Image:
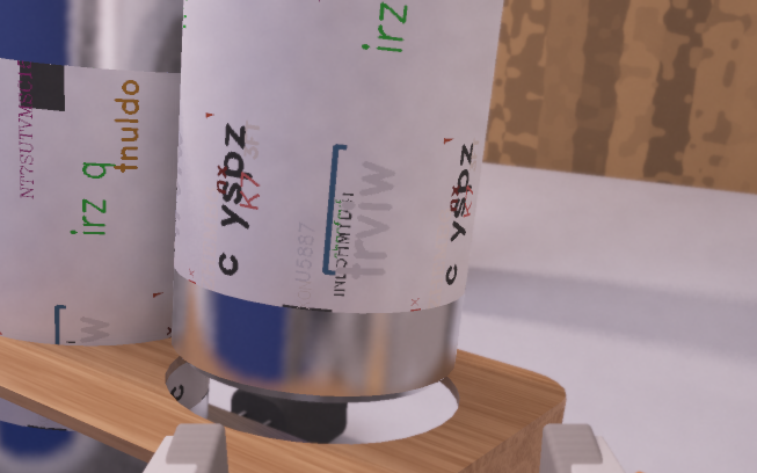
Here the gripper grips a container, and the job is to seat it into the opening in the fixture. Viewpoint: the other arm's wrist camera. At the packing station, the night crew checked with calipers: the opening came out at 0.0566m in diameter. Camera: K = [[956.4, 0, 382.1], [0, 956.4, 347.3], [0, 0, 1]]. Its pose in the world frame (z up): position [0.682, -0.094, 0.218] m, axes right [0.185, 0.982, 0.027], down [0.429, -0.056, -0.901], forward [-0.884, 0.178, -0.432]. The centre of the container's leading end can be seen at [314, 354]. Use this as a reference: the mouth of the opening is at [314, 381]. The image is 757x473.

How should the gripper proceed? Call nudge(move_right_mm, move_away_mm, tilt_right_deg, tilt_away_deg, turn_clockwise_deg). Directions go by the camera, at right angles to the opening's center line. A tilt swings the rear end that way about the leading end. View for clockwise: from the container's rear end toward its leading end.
nudge(0.5, -4.0, 0, -1, 0)
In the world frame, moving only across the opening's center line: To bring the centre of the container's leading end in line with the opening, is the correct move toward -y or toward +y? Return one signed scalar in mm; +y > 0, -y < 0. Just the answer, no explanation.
-0.1
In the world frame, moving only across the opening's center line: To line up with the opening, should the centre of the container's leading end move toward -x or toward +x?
+x
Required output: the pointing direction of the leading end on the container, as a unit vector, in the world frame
[0.12, -0.10, -0.99]
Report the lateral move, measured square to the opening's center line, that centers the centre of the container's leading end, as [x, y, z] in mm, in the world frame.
[4.0, -0.1, 0.4]
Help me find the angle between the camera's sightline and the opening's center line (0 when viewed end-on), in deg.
69
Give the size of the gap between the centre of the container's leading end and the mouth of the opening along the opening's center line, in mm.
4.1
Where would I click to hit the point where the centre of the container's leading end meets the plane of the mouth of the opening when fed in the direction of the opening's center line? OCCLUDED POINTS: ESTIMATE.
[312, 373]
